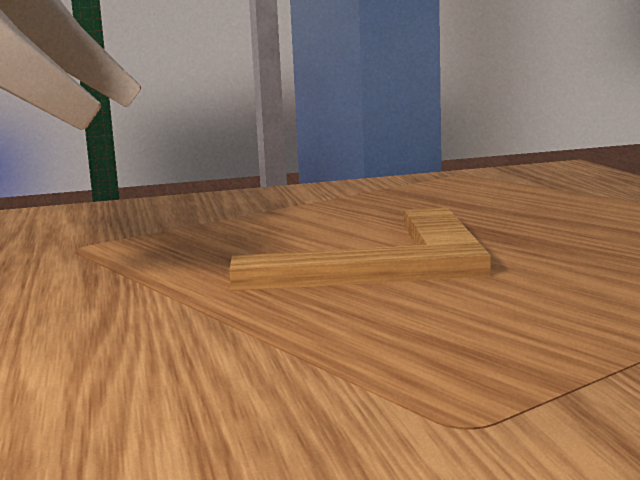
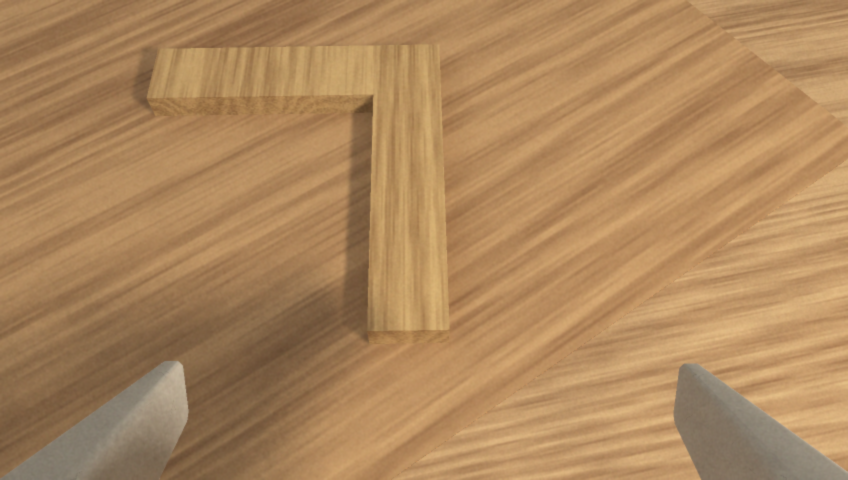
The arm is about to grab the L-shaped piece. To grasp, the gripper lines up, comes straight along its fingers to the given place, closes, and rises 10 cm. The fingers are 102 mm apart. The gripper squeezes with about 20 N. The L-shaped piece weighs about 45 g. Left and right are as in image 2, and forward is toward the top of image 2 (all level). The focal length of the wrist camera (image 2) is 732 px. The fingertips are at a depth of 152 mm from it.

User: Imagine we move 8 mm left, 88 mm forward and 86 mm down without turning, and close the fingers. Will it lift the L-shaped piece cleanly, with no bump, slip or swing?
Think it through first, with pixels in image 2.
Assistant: Open fingertips: (270, 237) and (545, 238)
Their height above the table: 11 mm
Way in: clear.
The fingers overlap it by 10 mm from their tips.
Width at the pads: 28 mm
Once gripped, the pads press on it head-on.
Weight: about 45 g
Center of mass: (346, 136)
The pads can hold that.
Answer: Yes.
